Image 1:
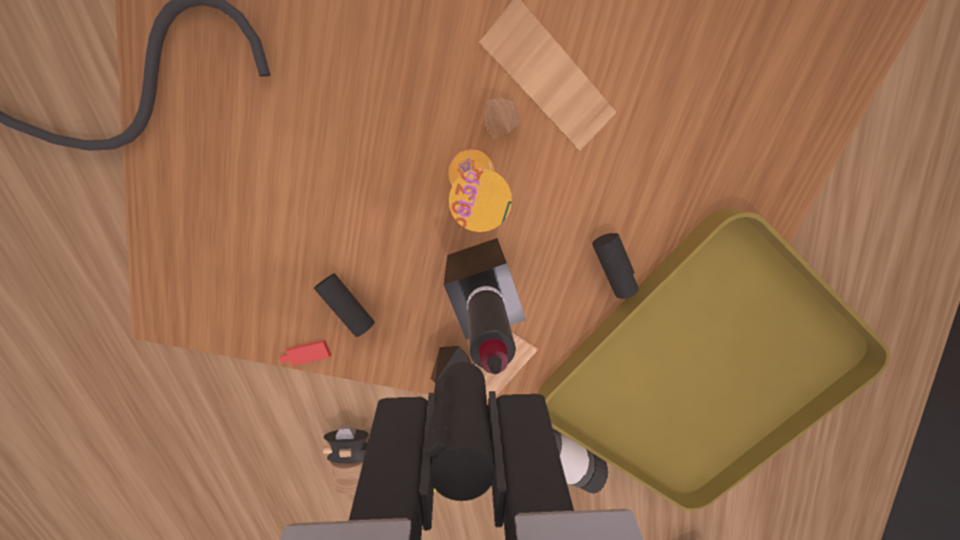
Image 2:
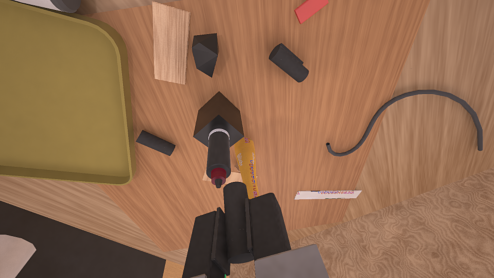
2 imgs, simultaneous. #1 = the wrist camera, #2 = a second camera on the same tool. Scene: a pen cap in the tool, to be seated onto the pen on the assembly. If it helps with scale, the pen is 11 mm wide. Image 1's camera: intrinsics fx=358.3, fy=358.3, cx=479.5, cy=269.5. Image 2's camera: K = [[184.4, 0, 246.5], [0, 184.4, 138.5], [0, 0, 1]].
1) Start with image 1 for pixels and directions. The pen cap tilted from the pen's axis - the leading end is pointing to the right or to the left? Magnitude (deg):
0 degrees
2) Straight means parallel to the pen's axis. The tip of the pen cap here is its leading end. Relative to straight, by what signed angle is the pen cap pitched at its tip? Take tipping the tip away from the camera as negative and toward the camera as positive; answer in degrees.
-5°
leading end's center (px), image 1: (463, 381)
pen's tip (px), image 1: (495, 370)
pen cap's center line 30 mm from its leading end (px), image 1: (462, 447)
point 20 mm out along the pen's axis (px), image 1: (502, 411)
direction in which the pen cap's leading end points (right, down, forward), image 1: [-0.04, -0.25, 0.97]
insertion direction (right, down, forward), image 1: [-0.05, -0.34, 0.94]
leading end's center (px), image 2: (234, 188)
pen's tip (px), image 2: (218, 186)
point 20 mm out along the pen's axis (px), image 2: (218, 215)
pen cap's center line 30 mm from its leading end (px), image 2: (241, 239)
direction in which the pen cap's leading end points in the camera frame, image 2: [-0.15, -0.67, 0.73]
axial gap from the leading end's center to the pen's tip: 5.5 mm
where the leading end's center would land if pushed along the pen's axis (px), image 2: (234, 181)
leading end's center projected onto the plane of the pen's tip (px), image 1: (463, 371)
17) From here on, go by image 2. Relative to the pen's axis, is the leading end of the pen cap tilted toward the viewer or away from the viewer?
toward
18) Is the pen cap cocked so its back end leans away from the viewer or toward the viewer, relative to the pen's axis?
away
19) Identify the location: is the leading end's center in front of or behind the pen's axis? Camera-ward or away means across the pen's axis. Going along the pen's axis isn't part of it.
in front
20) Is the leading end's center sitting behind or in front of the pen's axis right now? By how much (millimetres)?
in front, 4.8 mm
